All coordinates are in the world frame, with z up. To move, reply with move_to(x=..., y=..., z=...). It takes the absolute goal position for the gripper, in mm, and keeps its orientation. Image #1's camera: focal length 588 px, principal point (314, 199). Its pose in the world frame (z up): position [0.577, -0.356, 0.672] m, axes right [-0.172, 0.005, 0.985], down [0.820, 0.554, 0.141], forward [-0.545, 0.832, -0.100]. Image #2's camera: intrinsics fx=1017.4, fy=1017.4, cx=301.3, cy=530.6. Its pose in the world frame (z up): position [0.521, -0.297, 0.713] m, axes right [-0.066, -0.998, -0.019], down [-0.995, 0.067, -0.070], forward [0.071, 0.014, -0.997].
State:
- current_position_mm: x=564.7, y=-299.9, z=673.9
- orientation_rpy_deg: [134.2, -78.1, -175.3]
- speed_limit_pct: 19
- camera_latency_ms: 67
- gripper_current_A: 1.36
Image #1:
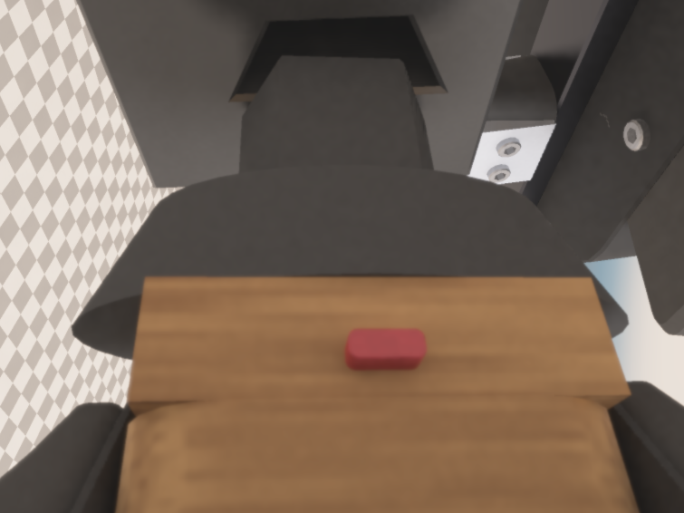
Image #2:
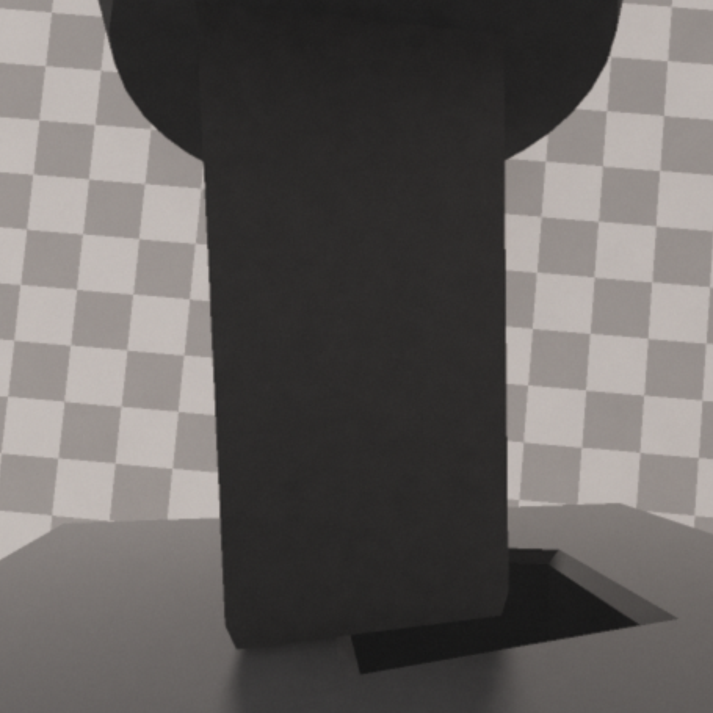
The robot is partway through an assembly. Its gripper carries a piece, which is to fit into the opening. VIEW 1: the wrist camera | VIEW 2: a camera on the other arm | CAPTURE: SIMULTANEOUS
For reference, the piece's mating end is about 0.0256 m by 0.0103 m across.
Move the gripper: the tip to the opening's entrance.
move_to(x=564.4, y=-304.1, z=673.9)

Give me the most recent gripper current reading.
1.36 A
